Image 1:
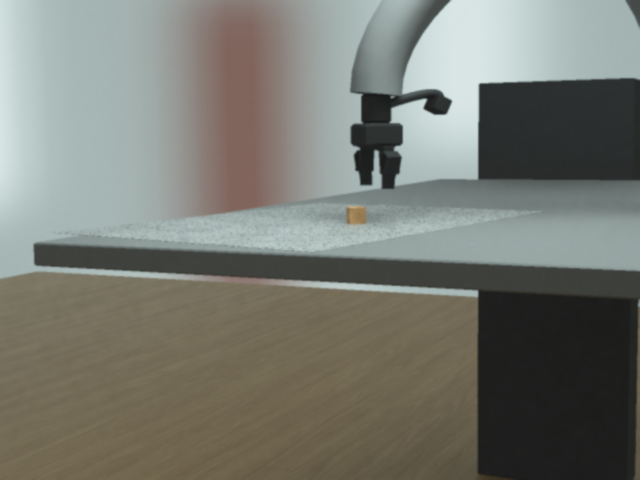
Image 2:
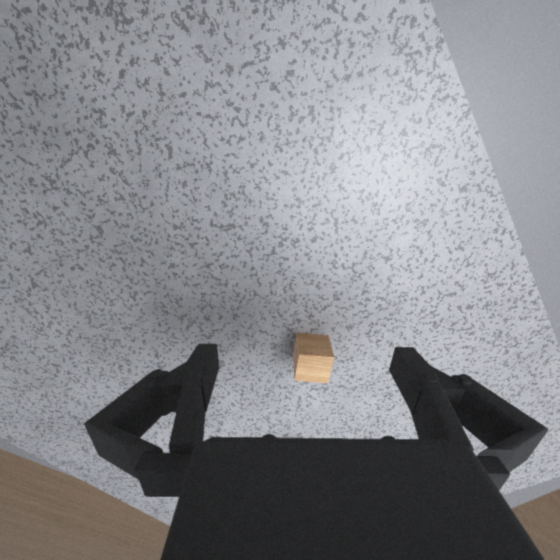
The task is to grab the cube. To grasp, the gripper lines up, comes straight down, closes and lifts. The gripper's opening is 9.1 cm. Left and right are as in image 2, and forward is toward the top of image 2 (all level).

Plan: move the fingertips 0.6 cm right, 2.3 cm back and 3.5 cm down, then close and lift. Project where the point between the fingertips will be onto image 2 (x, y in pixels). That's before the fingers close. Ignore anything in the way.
[308, 348]

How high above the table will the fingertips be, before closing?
1.6 cm

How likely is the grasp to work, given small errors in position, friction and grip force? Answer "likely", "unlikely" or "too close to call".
likely

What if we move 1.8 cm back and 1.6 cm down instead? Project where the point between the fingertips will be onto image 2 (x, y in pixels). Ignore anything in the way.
[301, 361]

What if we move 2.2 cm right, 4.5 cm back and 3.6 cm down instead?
[328, 370]

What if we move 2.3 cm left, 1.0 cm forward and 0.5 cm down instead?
[260, 336]

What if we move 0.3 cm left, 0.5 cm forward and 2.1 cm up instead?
[303, 381]

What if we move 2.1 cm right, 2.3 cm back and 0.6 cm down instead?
[338, 381]

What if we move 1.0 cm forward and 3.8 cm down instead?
[300, 304]

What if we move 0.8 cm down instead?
[304, 347]

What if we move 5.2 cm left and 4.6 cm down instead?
[223, 310]
